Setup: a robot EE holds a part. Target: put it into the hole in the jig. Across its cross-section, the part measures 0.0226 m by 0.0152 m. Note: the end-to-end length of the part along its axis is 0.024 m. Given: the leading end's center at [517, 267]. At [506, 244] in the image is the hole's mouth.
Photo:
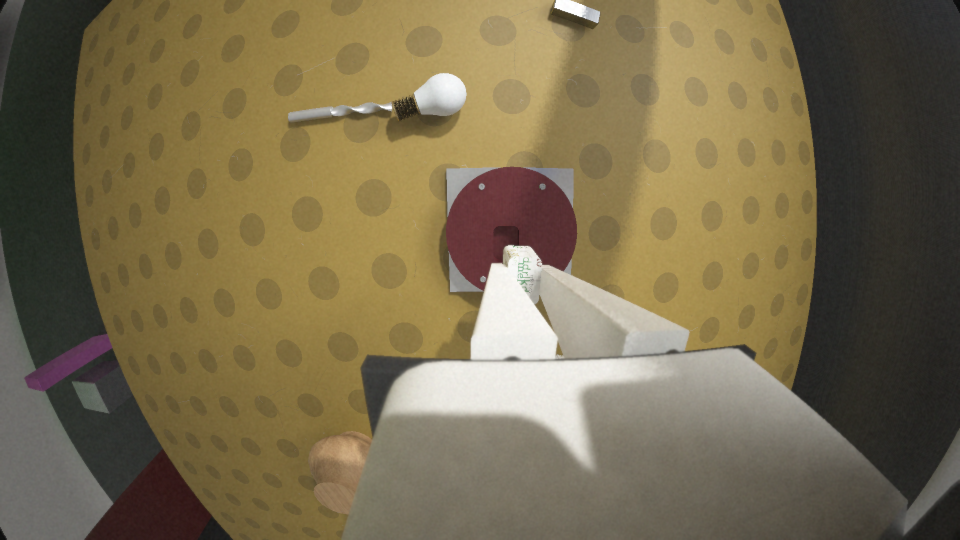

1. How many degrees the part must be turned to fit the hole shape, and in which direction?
3° counterclockwise
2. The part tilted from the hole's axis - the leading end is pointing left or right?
Left
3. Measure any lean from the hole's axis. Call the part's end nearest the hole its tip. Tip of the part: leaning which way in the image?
Left
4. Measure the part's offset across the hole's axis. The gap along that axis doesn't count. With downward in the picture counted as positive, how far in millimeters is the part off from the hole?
+2 mm
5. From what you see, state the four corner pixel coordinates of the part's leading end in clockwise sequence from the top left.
[503, 245], [532, 246], [529, 287], [501, 287]
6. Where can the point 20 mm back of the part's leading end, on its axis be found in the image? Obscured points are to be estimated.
[522, 278]
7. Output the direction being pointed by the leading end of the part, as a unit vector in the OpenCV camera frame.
[-0.03, -0.28, 0.96]
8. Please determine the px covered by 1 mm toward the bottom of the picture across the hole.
1.4
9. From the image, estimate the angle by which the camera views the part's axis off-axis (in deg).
18°
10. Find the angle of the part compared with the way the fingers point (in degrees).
0°
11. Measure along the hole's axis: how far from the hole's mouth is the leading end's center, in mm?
Can't tell exactly when looking along the axis: about 51 to 76 mm. A look from the side would settle it.
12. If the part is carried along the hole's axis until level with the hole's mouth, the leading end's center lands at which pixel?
[510, 247]
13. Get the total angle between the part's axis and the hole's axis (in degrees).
4°
